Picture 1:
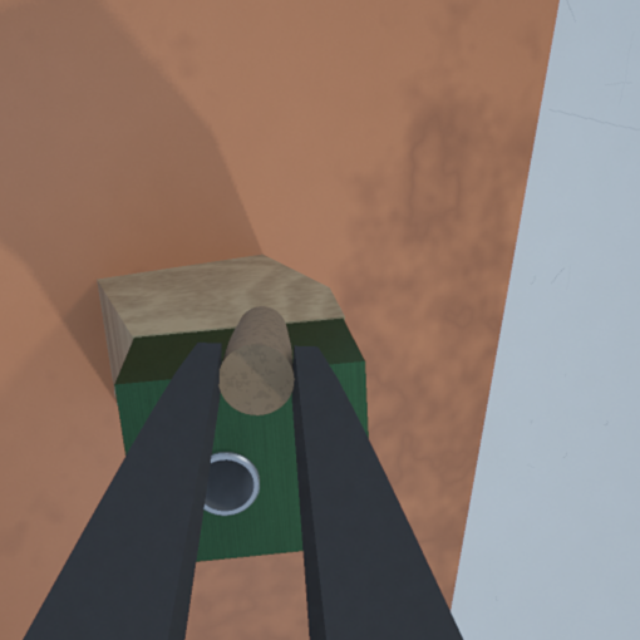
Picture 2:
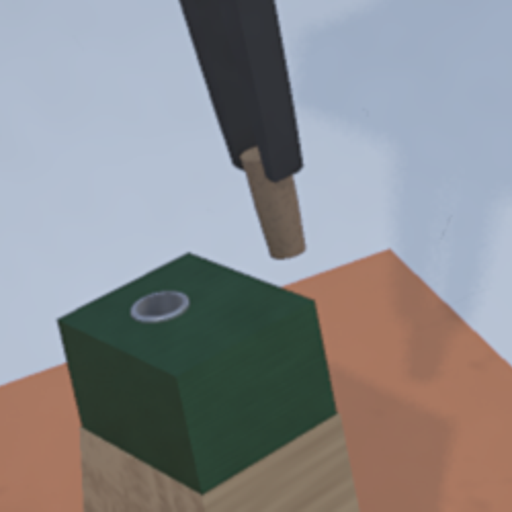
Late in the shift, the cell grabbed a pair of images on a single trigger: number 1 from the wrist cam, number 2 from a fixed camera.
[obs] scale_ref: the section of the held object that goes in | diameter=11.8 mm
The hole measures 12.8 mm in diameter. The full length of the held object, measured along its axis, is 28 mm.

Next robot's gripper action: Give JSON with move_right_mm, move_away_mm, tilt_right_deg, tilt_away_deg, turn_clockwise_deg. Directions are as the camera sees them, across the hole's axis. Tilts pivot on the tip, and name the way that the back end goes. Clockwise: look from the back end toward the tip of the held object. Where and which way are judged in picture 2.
{"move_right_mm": -35.9, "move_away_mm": -10.7, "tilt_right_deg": 2, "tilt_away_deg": -4, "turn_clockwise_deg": 0}

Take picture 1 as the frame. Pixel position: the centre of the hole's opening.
(225, 485)

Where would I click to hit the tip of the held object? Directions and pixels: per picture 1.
(262, 329)

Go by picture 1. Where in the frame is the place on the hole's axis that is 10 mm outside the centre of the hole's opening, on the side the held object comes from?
(224, 510)

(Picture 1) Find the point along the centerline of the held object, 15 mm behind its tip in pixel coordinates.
(259, 354)

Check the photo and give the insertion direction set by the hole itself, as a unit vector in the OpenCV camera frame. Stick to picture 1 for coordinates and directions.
[-0.06, -0.29, 0.95]

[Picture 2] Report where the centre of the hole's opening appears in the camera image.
(159, 304)

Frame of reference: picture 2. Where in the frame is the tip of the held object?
(288, 252)

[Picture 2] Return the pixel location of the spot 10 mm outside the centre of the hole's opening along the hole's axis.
(151, 269)

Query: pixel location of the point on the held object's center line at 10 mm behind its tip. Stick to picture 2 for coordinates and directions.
(279, 216)

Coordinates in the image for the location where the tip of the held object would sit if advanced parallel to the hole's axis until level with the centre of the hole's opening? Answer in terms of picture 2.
(289, 260)

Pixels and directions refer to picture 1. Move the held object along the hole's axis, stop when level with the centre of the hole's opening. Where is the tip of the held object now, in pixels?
(261, 326)

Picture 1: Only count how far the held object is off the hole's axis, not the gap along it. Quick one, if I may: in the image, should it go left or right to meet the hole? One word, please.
left

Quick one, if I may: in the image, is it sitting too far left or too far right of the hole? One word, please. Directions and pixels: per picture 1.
right
